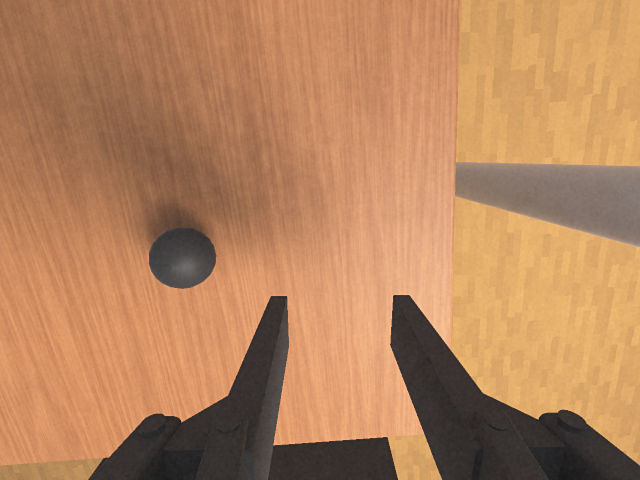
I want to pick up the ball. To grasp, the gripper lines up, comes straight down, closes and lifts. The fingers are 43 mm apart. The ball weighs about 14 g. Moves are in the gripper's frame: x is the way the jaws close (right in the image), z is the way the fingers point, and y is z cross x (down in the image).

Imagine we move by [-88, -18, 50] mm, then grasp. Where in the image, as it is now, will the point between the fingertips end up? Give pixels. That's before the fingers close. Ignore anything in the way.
[177, 247]

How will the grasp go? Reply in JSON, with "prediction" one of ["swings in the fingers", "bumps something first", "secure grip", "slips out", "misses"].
{"prediction": "secure grip"}
